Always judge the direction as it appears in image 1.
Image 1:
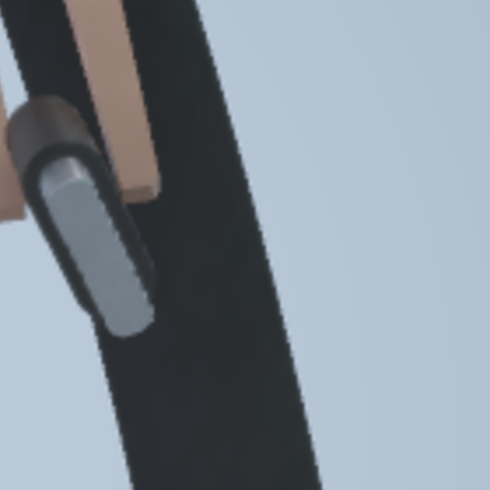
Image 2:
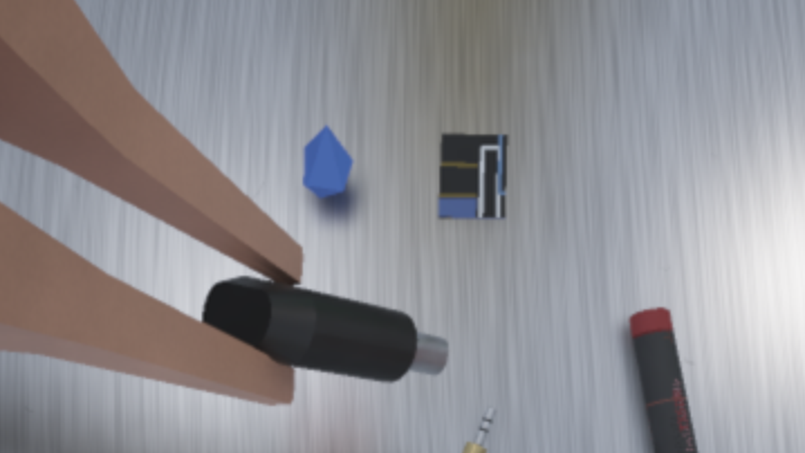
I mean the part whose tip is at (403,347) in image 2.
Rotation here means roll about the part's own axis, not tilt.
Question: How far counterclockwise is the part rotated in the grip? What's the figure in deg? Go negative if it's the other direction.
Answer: +18
